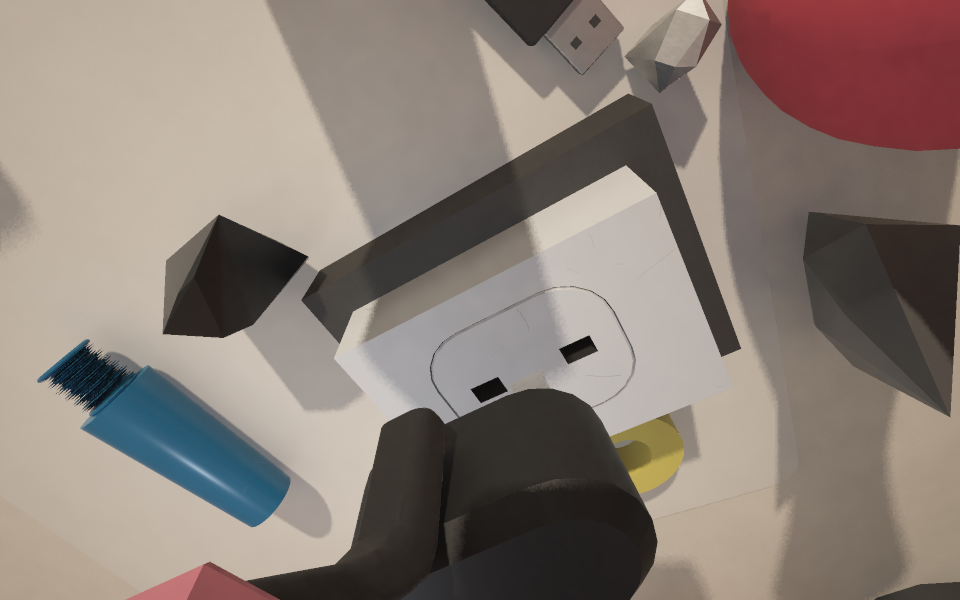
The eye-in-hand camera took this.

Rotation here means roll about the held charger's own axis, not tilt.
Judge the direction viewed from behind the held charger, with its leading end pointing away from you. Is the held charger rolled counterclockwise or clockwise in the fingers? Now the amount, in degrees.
9 degrees clockwise
